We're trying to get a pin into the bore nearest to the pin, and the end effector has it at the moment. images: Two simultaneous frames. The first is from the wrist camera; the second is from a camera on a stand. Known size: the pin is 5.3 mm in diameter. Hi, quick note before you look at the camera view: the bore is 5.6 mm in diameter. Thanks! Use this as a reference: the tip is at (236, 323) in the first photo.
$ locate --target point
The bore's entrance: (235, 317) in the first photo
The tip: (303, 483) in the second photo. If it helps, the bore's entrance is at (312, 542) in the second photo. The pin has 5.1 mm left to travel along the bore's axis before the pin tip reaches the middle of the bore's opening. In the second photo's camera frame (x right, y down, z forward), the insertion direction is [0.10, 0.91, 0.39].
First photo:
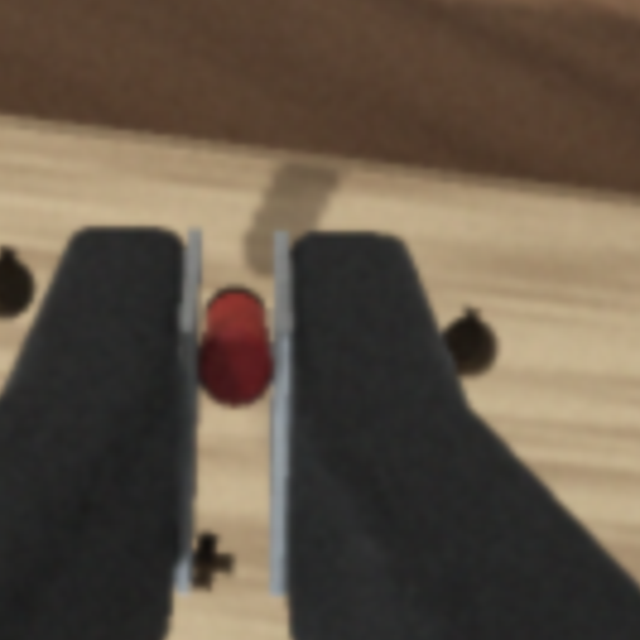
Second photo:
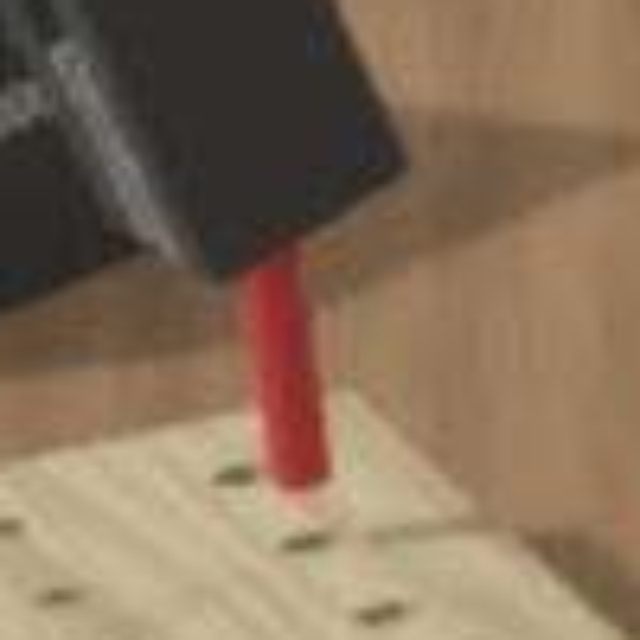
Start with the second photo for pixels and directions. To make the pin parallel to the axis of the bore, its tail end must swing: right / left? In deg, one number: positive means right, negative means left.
0.0
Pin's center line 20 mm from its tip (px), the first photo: (235, 346)
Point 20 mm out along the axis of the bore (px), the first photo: (234, 338)
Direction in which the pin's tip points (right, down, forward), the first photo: [0.02, 0.04, 1.00]
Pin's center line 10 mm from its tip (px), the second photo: (286, 367)
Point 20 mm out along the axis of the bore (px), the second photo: (278, 309)
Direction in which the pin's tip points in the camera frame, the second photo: [0.10, 0.91, 0.39]
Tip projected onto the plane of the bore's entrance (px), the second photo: (311, 543)
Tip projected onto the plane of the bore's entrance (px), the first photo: (236, 318)

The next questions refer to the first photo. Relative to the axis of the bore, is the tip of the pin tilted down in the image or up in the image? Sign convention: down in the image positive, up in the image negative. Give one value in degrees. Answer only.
0.0
